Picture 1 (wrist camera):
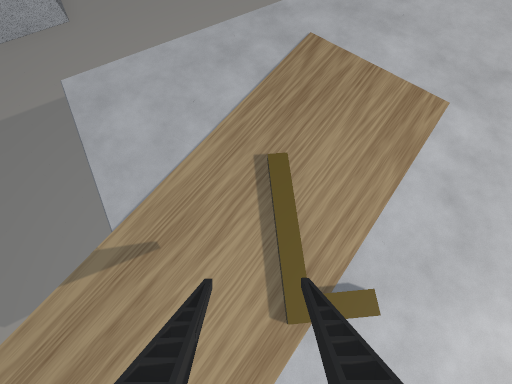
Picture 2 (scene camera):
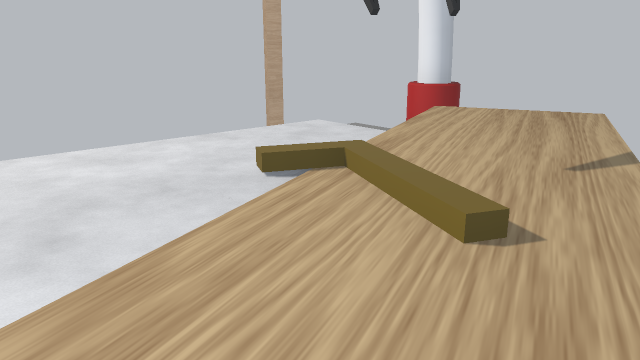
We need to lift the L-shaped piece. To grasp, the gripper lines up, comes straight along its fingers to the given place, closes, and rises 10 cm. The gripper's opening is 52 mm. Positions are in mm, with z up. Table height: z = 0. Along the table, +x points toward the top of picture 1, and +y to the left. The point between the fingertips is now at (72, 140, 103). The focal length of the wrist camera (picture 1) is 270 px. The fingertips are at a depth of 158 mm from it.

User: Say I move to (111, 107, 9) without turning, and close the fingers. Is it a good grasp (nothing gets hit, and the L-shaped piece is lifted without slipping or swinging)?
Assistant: Yes.

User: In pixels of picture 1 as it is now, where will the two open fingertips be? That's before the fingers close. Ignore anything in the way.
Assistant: (263, 246) and (317, 246)

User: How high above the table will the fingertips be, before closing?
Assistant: 9 mm

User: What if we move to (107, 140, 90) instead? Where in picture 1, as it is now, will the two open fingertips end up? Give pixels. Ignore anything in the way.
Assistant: (218, 229) and (295, 229)

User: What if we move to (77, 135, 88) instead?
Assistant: (223, 276) and (304, 275)

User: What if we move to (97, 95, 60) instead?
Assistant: (281, 252) and (349, 252)

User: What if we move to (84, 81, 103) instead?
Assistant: (311, 262) and (397, 262)
